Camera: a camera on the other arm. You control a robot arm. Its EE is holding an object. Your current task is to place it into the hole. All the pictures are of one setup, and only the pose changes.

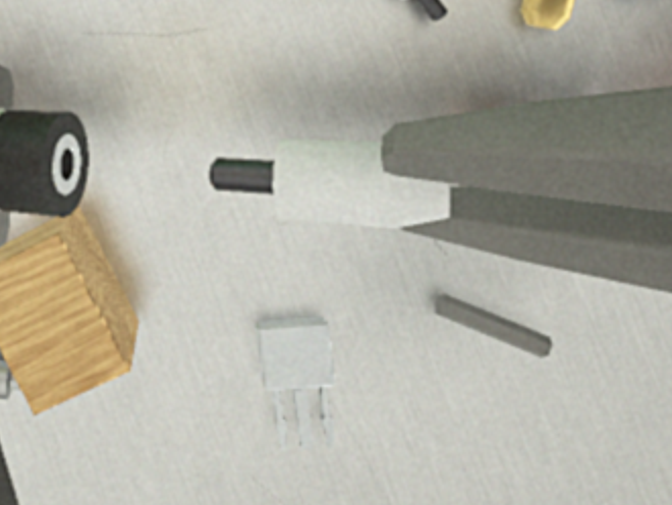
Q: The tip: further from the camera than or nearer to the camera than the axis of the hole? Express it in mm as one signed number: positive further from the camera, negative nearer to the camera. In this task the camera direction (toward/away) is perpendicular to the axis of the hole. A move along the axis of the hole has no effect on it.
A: 0

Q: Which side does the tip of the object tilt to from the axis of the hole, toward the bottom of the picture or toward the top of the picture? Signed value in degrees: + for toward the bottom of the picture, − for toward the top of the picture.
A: 0
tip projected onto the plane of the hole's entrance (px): x=66, y=164

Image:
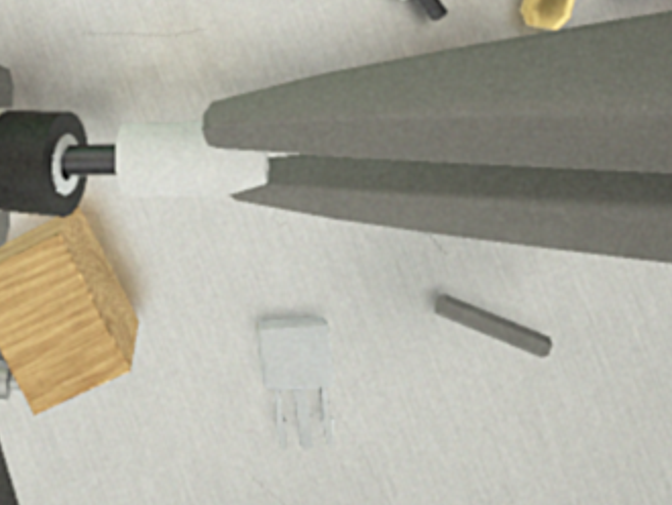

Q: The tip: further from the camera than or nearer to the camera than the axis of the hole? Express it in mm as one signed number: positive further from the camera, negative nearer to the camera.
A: -2

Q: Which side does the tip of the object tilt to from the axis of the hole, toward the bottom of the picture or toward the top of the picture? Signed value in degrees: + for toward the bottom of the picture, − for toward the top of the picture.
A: 4
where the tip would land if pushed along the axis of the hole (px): x=63, y=159

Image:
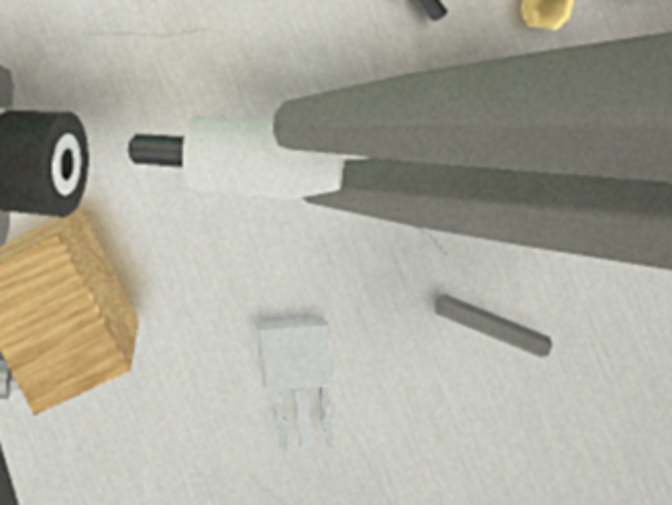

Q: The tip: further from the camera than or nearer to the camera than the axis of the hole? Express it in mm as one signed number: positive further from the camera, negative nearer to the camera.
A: 2

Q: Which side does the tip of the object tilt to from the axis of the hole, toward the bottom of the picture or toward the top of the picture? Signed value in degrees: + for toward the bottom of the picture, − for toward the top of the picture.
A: -1
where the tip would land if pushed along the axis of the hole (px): x=73, y=145

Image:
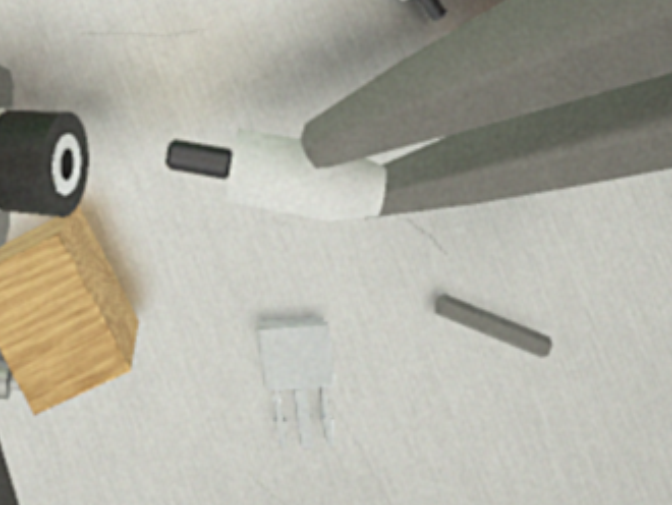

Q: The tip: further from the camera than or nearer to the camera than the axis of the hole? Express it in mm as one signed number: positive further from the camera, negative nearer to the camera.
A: 3

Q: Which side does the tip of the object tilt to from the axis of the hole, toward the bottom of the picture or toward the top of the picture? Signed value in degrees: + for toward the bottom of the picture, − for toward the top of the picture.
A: -7
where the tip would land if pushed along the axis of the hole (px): x=75, y=148

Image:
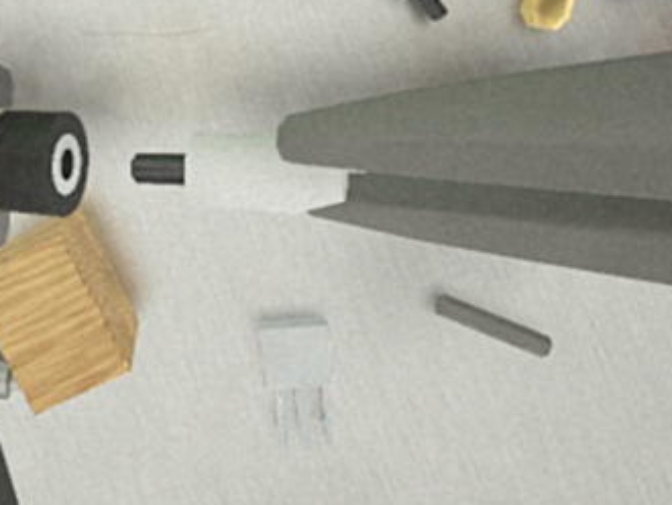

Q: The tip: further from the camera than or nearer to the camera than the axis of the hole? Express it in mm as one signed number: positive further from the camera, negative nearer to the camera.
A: 2

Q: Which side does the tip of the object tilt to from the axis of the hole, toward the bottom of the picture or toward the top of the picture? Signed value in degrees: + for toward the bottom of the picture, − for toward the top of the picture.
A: 2
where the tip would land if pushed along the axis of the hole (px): x=71, y=164

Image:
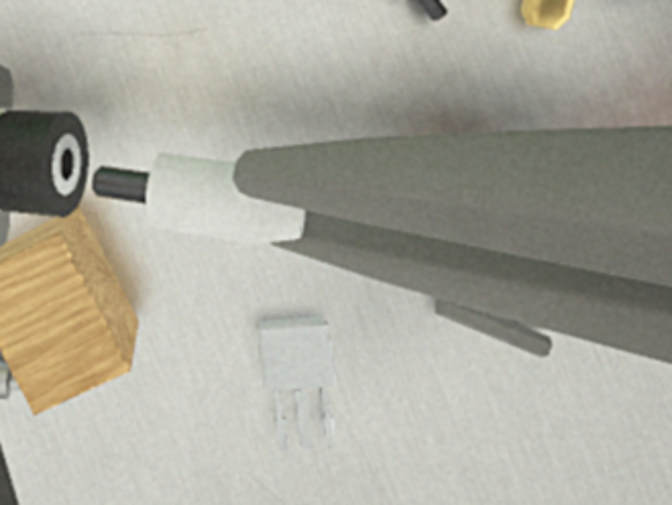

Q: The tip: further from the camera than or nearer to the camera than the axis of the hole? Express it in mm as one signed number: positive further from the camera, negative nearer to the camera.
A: -2

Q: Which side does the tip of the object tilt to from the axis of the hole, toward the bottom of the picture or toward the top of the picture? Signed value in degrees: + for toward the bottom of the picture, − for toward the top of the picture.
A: -4
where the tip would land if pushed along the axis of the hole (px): x=61, y=177

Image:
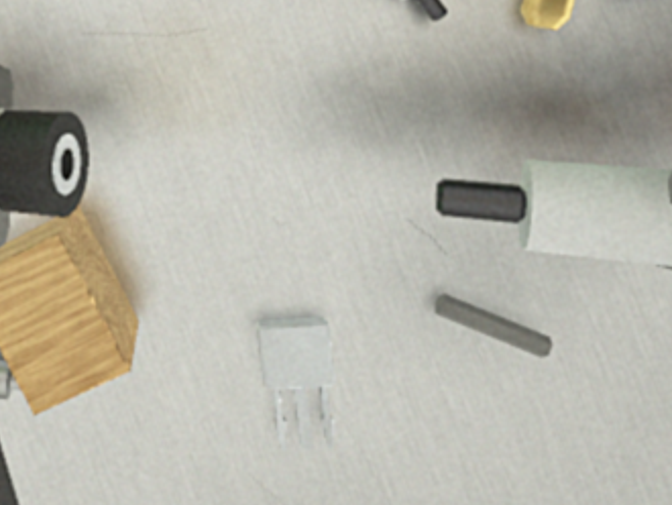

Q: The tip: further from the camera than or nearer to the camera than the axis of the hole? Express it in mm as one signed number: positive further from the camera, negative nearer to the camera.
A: 1

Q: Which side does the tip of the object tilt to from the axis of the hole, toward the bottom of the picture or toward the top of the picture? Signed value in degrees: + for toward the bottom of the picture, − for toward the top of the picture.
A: -1
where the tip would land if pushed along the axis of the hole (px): x=68, y=171

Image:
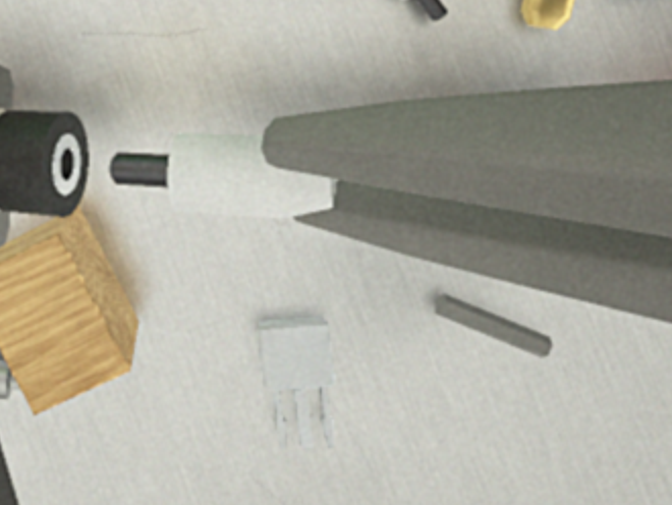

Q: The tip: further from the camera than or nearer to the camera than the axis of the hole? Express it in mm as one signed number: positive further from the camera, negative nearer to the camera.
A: -5

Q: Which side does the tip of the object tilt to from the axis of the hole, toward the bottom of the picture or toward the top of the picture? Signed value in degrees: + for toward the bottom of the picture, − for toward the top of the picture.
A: 1
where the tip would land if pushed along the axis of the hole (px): x=52, y=164
